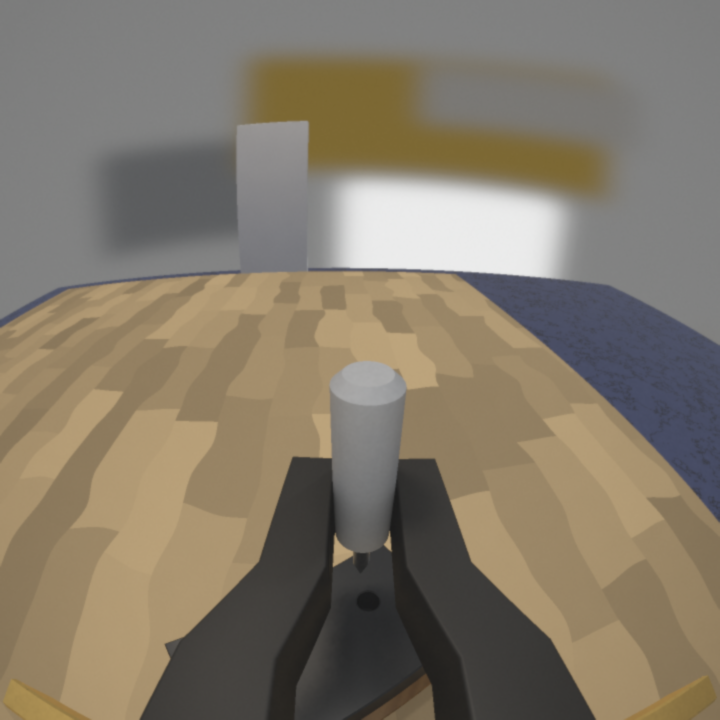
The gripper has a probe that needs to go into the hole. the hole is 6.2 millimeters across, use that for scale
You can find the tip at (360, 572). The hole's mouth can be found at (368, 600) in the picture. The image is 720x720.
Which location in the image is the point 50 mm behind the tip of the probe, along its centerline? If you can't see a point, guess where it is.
(366, 432)
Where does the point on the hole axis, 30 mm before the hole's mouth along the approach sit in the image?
(373, 544)
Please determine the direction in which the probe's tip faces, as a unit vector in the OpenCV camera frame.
[-0.03, 0.90, 0.44]
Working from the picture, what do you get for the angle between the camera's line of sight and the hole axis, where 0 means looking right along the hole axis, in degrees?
24°
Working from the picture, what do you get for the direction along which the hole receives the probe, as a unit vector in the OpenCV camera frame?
[-0.03, 0.90, 0.44]
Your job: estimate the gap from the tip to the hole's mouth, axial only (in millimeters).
6 mm
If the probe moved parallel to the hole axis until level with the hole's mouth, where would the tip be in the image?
(360, 581)
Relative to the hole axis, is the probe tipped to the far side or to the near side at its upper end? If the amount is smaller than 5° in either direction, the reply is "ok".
ok
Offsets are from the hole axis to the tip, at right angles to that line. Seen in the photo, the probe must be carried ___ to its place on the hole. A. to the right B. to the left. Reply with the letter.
A
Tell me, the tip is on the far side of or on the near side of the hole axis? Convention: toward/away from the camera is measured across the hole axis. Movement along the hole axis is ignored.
Far side
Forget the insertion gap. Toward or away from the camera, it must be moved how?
Toward the camera
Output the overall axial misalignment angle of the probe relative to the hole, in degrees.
0°
